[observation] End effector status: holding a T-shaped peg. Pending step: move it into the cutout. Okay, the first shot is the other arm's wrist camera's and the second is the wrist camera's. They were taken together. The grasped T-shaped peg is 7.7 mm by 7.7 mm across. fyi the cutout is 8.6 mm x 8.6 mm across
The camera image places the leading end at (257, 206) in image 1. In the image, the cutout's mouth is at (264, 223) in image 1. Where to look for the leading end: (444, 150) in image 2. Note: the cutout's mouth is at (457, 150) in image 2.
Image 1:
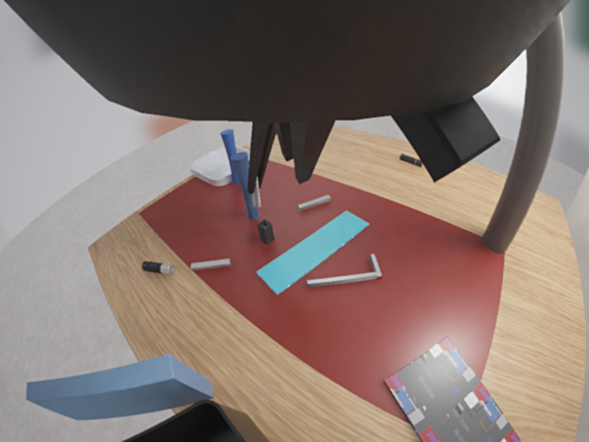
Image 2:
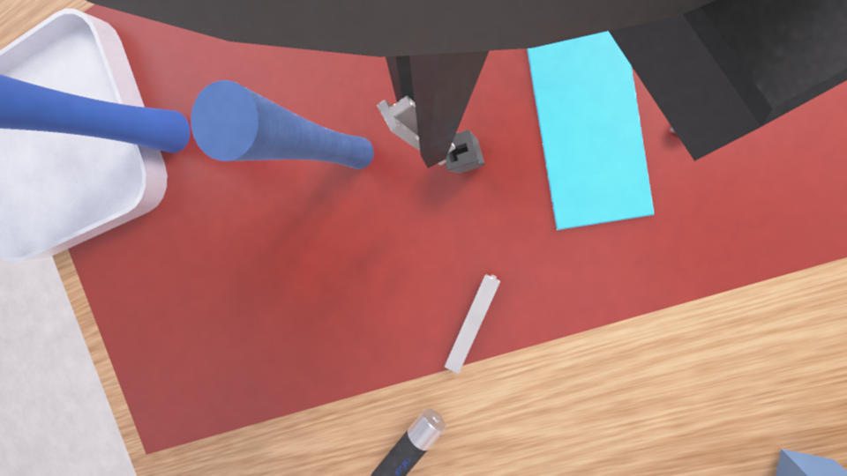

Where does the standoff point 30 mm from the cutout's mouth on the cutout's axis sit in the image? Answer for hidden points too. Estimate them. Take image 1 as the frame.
(259, 204)
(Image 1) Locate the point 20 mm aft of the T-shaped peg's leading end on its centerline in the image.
(255, 191)
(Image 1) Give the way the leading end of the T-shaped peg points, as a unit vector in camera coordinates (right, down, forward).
[0.02, 0.80, 0.60]
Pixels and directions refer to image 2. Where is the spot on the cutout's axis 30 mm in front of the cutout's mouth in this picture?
(443, 141)
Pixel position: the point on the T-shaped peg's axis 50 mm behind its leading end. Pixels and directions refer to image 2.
(399, 111)
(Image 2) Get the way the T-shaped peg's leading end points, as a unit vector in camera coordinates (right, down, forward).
[0.28, 0.00, 0.96]
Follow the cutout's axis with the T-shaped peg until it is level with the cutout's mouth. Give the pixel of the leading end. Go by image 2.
(458, 157)
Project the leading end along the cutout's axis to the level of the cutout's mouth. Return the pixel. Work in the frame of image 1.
(261, 224)
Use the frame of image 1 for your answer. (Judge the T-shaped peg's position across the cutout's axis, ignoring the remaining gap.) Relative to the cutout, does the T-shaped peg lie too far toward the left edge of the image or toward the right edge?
It lies too far toward the left edge.
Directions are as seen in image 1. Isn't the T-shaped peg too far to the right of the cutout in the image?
No
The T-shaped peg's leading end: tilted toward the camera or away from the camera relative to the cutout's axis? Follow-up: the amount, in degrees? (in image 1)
toward, 3°
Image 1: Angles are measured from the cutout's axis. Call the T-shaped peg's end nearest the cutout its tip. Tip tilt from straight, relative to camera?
3° toward the camera.
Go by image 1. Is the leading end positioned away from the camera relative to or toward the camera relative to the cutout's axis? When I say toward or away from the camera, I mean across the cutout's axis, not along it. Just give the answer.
toward
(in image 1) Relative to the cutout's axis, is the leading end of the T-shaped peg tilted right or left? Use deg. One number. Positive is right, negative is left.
-5
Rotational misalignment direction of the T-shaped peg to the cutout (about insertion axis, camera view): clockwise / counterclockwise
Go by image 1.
counterclockwise
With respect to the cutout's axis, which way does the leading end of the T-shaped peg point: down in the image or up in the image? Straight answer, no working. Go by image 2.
down
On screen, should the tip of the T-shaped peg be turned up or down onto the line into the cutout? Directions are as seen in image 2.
up
